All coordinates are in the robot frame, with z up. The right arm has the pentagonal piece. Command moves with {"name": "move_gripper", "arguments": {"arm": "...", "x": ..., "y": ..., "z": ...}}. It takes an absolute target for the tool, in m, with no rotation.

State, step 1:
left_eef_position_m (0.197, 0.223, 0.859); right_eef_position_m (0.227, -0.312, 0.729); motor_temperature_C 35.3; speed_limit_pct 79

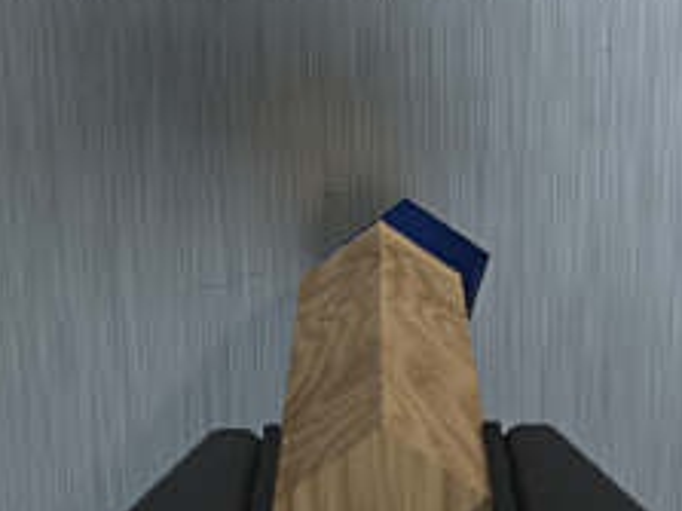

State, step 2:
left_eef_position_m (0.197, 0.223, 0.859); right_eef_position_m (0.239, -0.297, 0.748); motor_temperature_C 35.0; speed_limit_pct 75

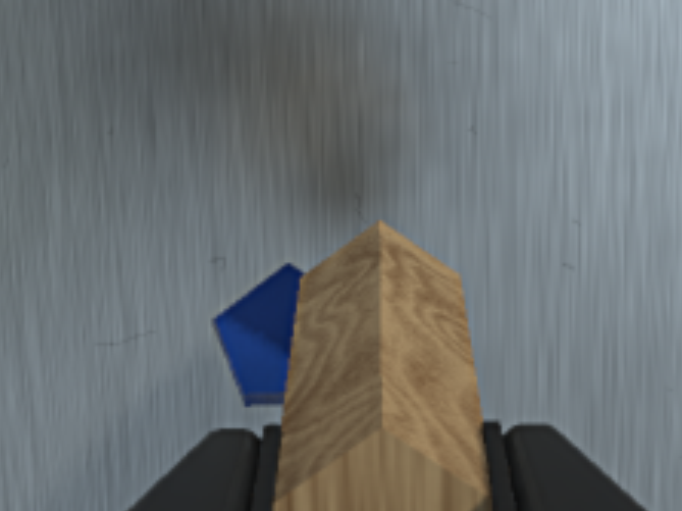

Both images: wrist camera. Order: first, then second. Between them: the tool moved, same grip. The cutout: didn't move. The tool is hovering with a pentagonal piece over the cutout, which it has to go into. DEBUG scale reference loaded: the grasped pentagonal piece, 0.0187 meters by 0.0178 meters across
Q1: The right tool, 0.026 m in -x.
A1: {"name": "move_gripper", "arguments": {"arm": "right", "x": 0.213, "y": -0.297, "z": 0.748}}
